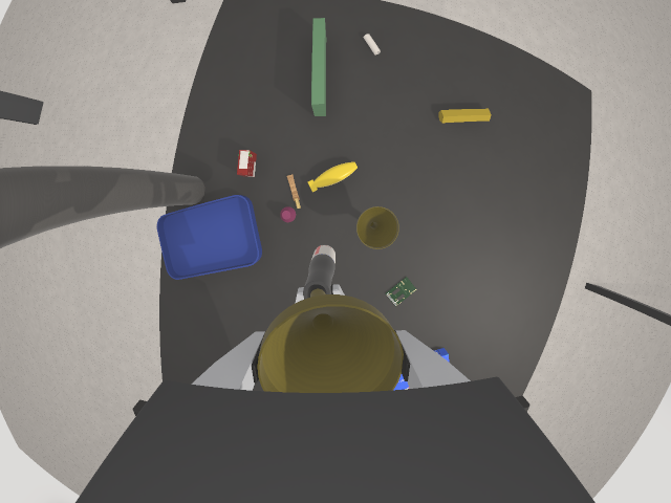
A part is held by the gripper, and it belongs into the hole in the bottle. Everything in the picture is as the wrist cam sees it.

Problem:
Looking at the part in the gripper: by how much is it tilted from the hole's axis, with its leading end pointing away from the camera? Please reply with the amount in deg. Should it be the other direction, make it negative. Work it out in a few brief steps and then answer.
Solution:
Leading end at [317, 296]
50 mm back along its center line: [324, 331]
If it were straight, that would be at [311, 331]
The difference has a component of 3.0 px closer to the camera
At about 1.77 px/mm, that's 3.0 / 1.77 = 1.7 mm
Its back end leans asin(1.7 / 50) = 2° that way, so its leading end points farther from the camera
=> 2
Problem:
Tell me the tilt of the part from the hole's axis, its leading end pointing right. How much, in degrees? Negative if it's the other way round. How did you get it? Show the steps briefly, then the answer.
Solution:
Leading end at [317, 296]
50 mm back along its center line: [324, 331]
If it were straight, that would be at [311, 331]
The difference has a component of 12.8 px right
At about 2.03 px/mm, that's 12.8 / 2.03 = 6.3 mm
Its back end leans asin(6.3 / 50) = 7° that way, so its leading end points left
=> -7
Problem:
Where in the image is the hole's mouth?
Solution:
[316, 293]
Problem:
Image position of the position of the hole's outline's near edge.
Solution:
[318, 284]
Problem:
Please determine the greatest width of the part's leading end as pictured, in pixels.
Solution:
16 px
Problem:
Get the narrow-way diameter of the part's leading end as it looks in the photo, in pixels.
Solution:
14 px
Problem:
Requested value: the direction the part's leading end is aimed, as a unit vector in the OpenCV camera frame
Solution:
[-0.12, -0.21, 0.97]
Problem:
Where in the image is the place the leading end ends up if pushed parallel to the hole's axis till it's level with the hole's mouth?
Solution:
[318, 291]
